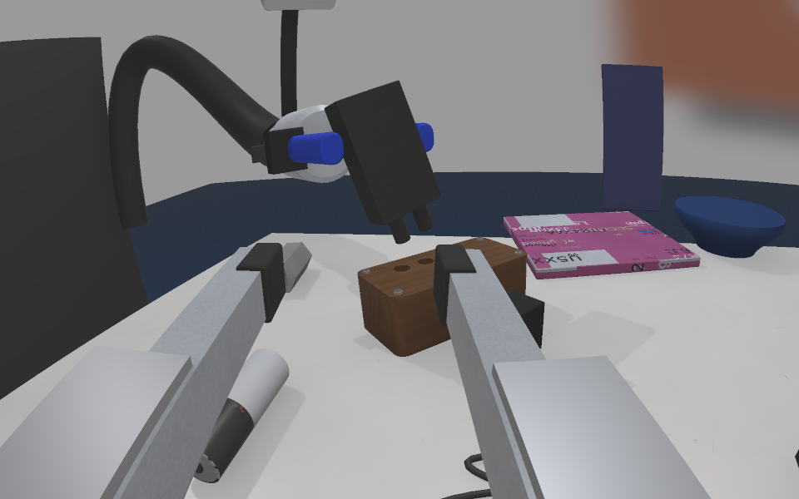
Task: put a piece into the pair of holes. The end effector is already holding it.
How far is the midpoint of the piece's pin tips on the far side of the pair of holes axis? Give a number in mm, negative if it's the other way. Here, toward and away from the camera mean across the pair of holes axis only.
0.5
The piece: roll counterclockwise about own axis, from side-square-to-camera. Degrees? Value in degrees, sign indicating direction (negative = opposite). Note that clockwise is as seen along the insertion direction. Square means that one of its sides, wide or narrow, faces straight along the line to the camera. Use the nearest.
27
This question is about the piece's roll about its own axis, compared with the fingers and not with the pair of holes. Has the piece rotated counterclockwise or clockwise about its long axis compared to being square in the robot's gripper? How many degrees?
1° clockwise
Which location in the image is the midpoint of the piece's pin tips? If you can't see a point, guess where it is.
[415, 234]
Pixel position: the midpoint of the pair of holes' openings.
[414, 264]
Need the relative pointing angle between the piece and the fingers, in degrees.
84
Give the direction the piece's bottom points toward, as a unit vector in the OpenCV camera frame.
[0.35, 0.89, 0.30]
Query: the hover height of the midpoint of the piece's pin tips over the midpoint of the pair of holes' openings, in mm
17.8
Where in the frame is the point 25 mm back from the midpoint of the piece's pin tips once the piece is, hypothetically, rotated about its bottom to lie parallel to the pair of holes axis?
[411, 191]
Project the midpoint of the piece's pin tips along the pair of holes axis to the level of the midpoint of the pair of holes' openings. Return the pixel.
[417, 264]
